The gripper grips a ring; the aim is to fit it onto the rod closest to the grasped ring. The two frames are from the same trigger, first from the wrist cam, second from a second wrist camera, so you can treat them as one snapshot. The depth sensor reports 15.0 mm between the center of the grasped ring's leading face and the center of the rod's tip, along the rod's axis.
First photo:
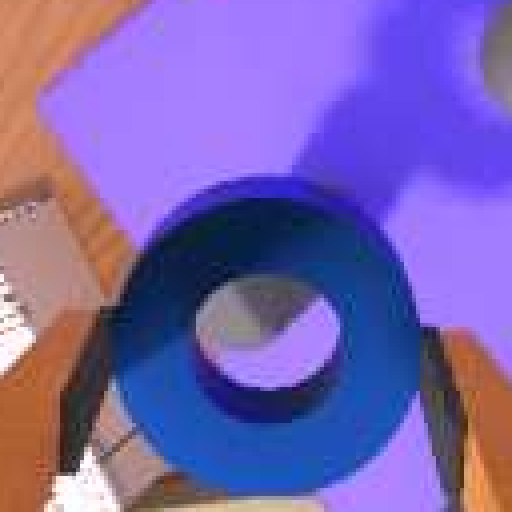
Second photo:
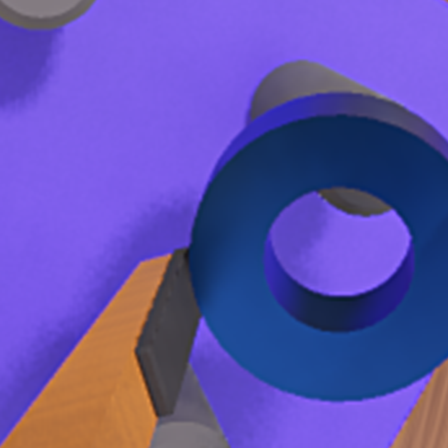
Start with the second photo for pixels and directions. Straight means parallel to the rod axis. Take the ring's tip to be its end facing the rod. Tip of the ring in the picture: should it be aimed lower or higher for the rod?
lower
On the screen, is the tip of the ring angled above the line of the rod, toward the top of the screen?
Yes
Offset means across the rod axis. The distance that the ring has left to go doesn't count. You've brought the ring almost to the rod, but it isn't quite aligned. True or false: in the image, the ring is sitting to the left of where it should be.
True
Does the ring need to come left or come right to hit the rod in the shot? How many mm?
Right, 8.1 mm
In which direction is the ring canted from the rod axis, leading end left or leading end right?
Right
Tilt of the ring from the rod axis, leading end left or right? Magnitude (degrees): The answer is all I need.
16° right
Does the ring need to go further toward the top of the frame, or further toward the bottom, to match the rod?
Further toward the top
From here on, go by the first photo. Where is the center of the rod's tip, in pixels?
[230, 292]
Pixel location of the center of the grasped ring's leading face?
[268, 318]
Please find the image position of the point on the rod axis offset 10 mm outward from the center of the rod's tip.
[202, 314]
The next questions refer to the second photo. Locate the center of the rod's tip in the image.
[372, 158]
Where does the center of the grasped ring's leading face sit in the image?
[340, 228]
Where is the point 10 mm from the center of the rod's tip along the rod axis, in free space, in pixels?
[396, 174]
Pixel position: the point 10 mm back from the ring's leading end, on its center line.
[338, 257]
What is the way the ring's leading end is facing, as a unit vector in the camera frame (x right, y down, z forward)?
[0.03, -0.18, 0.98]
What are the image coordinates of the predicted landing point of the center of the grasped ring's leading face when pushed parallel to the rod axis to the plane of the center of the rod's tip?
[308, 199]
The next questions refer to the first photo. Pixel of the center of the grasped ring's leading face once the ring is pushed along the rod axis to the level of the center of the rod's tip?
[305, 285]
